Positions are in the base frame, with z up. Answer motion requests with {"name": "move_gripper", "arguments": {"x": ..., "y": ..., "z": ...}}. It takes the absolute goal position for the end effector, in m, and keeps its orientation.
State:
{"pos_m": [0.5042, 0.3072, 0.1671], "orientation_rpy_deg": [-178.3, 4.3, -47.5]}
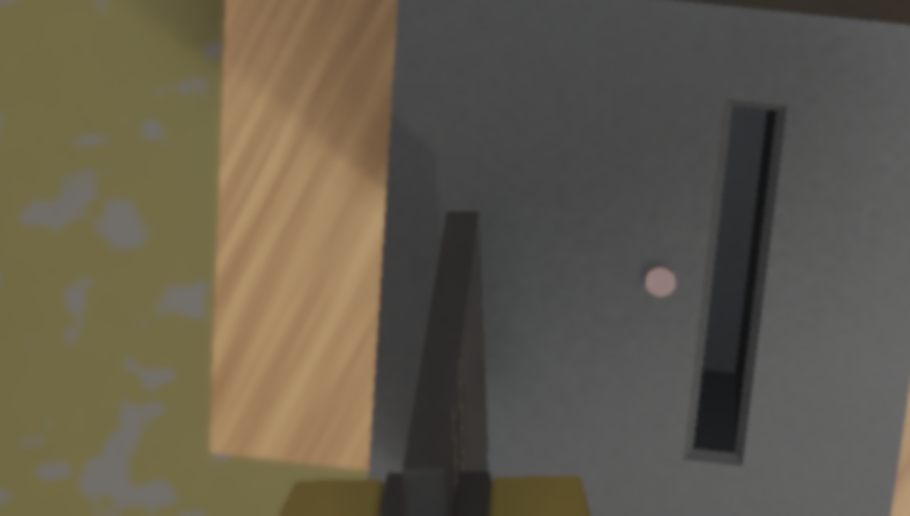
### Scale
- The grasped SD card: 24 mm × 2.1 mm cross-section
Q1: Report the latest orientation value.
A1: [-178.3, 4.3, -47.5]
